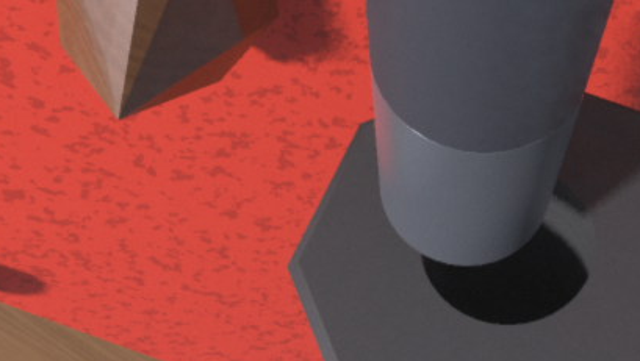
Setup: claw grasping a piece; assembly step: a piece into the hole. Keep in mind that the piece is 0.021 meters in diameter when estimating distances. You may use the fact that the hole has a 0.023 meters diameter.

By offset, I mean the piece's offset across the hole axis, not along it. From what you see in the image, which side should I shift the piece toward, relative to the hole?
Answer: The right

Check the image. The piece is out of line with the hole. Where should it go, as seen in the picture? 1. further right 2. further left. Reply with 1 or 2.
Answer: 1

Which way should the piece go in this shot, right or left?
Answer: It should go right.

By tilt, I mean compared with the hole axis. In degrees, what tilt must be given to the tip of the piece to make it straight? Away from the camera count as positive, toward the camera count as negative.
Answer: -5°

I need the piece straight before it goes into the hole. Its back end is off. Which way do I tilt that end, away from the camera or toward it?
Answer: Away from the camera.

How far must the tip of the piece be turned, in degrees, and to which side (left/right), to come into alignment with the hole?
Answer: 5 degrees, right

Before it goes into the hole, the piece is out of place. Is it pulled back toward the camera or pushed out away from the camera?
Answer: Pushed out

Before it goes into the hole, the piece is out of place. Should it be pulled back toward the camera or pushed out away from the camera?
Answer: Pulled back

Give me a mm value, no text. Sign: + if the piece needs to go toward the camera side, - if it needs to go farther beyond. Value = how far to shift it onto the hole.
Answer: 3.8
